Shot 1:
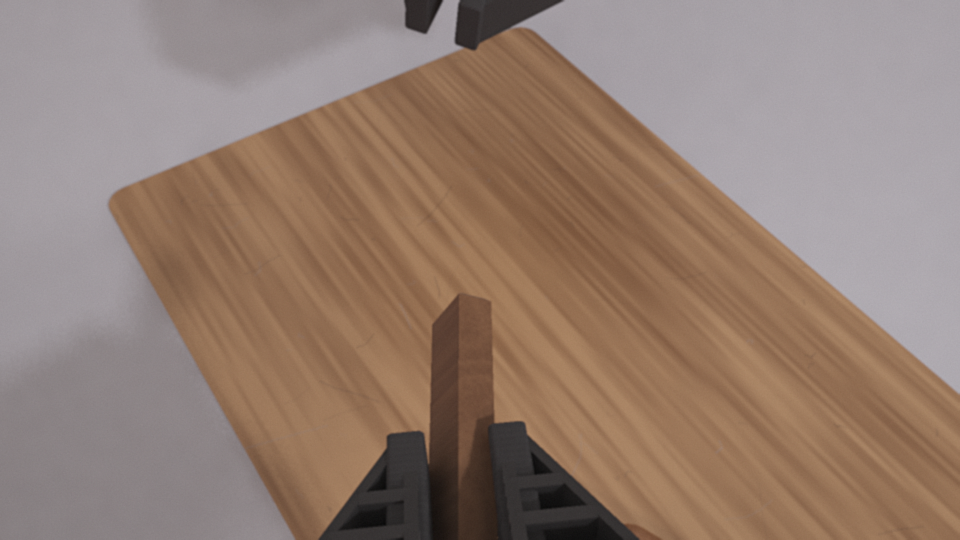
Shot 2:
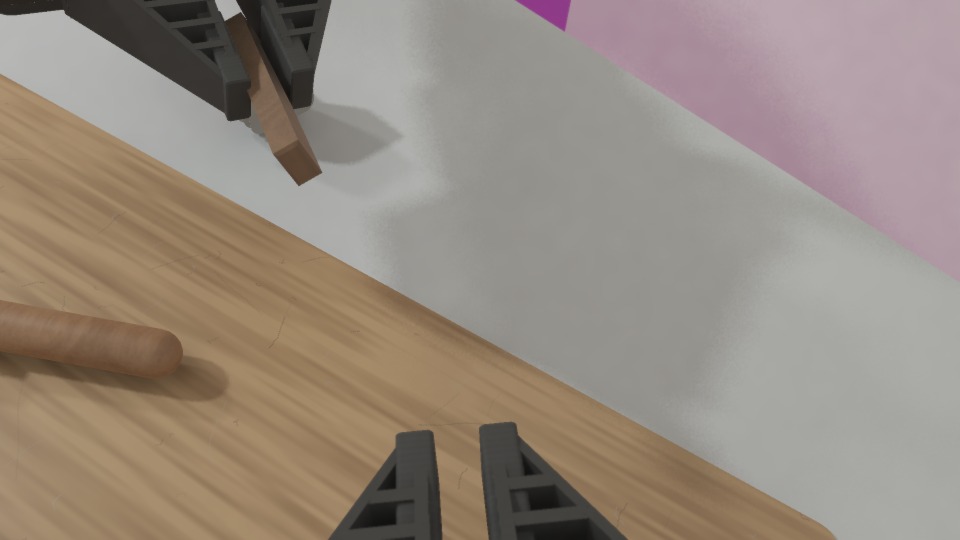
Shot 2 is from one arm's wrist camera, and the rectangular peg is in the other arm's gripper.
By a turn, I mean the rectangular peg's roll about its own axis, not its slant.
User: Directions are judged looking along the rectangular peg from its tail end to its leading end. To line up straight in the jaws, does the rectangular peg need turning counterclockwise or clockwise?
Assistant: counterclockwise

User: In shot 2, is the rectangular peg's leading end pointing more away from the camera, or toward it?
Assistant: toward

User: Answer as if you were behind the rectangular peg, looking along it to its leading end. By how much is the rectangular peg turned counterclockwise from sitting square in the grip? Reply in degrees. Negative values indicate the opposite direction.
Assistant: -27

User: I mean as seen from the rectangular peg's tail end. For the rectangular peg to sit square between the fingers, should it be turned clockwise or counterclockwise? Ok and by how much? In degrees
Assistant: 27° counterclockwise
